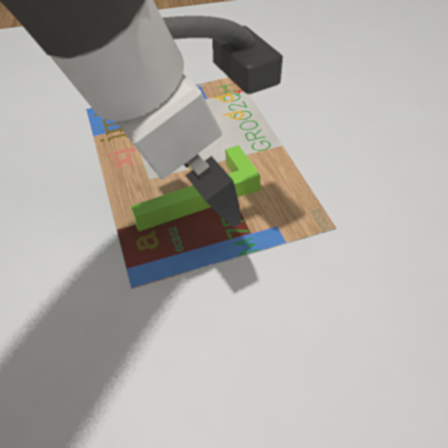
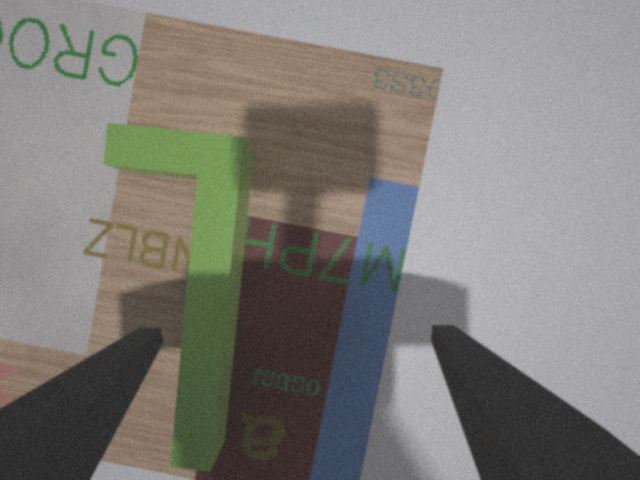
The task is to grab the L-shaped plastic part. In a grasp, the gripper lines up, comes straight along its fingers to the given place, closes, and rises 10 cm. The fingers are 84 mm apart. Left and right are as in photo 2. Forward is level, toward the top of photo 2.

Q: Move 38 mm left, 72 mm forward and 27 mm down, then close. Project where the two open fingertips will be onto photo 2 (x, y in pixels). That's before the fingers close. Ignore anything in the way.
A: (93, 125) and (313, 121)

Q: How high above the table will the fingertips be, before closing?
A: 25 mm

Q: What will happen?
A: A finger catches its edge, and pushes it aside.
